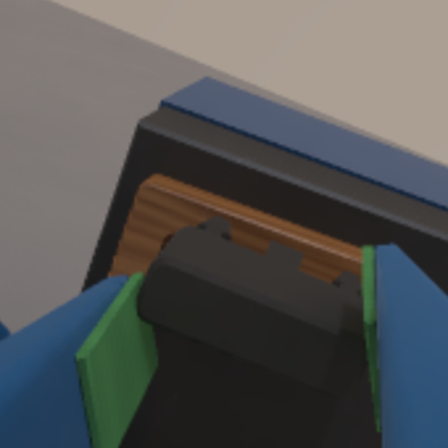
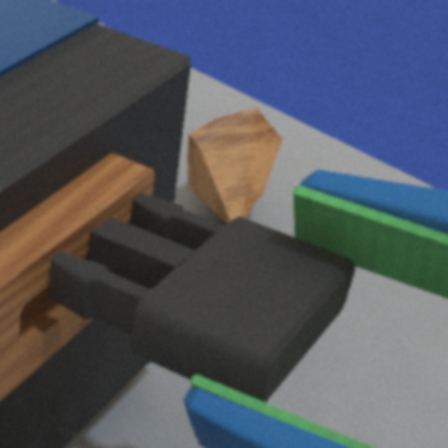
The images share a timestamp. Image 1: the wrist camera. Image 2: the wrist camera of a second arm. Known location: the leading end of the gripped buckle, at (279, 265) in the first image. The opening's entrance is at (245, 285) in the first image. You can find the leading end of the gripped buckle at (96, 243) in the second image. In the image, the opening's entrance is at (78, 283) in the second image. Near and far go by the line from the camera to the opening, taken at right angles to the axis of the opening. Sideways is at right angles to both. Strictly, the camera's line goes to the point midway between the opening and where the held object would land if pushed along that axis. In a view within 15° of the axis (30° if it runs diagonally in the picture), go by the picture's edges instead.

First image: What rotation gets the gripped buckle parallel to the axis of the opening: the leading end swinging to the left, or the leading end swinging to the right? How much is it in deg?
1° right

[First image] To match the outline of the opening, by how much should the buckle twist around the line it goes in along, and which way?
Anticlockwise, 3°.

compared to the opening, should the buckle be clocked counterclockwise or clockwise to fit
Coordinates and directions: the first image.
counterclockwise

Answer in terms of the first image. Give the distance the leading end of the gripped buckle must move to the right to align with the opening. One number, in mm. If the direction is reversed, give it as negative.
-4

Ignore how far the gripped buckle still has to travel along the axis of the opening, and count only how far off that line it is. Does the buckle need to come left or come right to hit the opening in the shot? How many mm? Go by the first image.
Left, 4 mm

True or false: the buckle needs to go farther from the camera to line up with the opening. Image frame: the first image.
True

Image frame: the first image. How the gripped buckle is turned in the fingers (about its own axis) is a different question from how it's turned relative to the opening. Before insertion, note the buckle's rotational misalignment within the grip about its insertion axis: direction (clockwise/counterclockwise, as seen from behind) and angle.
Clockwise, 30°
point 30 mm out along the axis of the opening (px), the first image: (216, 336)
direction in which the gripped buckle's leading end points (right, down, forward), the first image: [-0.08, -0.22, 0.97]
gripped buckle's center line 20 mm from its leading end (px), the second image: (201, 287)
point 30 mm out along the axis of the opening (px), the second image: (233, 355)
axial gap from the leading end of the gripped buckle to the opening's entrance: 0 mm
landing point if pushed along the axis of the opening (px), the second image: (94, 242)
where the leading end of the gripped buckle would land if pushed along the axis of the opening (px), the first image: (279, 264)
